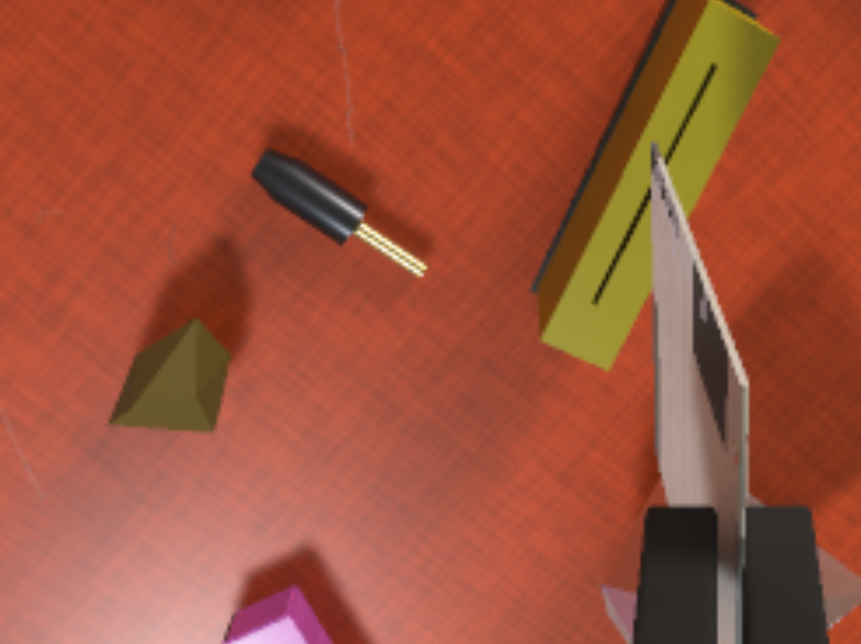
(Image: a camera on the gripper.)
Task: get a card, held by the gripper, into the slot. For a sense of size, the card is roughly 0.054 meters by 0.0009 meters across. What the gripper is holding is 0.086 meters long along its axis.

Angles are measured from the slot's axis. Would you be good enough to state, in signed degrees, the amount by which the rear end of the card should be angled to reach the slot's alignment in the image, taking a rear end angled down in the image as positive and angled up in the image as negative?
-5°

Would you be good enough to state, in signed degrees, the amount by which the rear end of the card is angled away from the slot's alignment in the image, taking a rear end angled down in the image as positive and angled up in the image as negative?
+5°

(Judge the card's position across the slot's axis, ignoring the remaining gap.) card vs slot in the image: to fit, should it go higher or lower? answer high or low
high

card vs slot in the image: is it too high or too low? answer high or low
low

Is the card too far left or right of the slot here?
left

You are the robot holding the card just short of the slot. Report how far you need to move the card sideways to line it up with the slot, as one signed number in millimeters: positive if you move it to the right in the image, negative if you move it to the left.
+5.2 mm

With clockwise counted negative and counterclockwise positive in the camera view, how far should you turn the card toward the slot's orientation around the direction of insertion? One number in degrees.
-28°

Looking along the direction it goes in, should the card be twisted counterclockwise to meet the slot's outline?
No.

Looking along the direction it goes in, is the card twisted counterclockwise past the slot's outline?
Yes.
